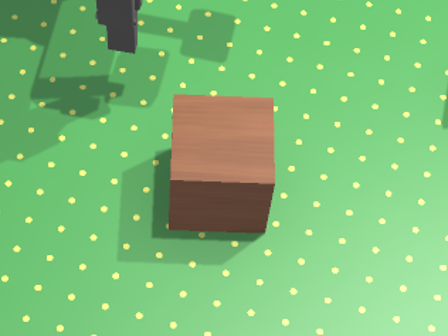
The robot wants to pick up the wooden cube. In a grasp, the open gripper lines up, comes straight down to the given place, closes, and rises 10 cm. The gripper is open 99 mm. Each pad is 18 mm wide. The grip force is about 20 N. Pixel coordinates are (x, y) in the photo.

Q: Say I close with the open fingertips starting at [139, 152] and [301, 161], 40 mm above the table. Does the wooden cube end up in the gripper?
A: Yes.
